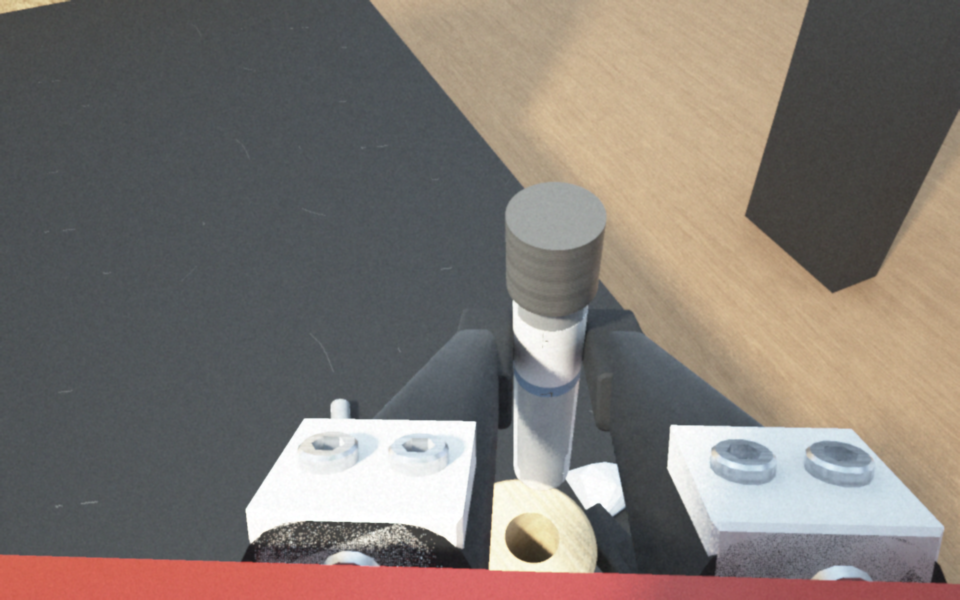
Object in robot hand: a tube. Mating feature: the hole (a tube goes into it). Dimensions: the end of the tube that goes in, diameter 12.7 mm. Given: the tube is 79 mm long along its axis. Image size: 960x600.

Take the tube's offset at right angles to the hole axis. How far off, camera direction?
1.6 mm too far from the camera.

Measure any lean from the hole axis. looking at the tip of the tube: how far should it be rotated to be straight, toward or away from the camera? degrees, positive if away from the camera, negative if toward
-5°

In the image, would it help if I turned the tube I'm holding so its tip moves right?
No

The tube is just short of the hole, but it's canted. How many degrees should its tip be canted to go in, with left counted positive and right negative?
+2°

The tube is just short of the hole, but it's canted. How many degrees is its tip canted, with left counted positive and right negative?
-2°
